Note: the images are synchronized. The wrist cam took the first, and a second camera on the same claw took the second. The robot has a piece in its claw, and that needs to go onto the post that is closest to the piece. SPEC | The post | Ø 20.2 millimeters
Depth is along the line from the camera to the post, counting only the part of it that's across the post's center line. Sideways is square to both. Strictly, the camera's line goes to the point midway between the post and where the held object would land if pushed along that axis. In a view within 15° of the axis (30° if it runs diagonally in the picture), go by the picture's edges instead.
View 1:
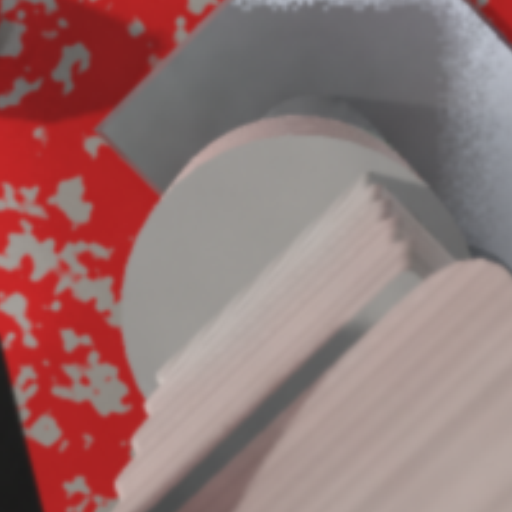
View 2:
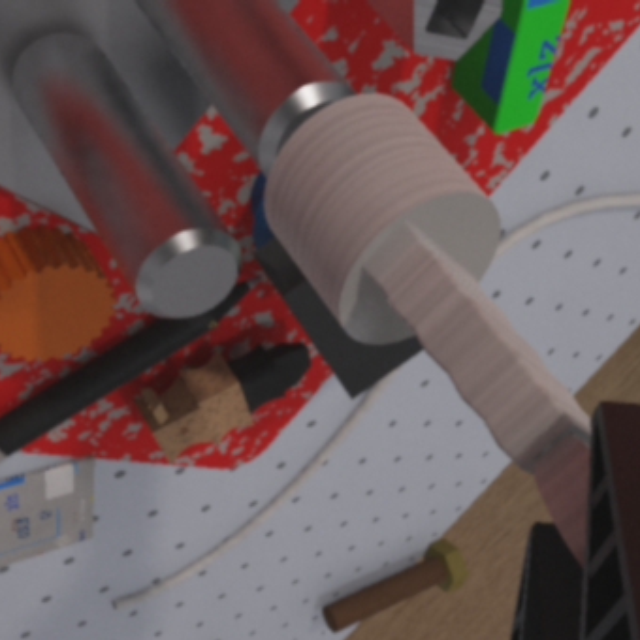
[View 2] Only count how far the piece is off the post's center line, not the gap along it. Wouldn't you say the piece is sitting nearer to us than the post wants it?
Yes

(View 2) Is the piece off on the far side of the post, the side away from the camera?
No

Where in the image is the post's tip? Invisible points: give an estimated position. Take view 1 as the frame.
(328,220)

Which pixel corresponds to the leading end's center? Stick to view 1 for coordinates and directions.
(297,262)

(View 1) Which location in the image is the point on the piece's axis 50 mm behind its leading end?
(305,416)

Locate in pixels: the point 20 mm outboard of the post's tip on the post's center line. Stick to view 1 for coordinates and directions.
(336,252)

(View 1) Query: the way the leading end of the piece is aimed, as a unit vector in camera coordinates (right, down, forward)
[0.00, -0.15, 0.99]

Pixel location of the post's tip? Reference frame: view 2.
(319,146)

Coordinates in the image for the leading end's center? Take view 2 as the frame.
(343,176)

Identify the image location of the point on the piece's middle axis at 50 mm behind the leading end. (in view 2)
(529,406)

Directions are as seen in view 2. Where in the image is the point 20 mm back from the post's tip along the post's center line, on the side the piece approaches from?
(381,224)

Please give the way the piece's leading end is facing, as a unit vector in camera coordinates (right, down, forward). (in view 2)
[-0.53, -0.76, 0.36]

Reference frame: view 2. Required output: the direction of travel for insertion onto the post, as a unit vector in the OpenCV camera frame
[-0.53, -0.77, 0.36]

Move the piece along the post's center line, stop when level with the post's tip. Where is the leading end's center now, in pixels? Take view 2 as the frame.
(307,131)

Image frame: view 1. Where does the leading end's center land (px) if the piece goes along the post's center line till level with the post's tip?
(296,242)

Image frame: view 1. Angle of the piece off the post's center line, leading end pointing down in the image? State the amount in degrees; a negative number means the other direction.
0.0

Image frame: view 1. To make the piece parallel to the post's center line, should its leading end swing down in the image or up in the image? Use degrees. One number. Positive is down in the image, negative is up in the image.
0.0
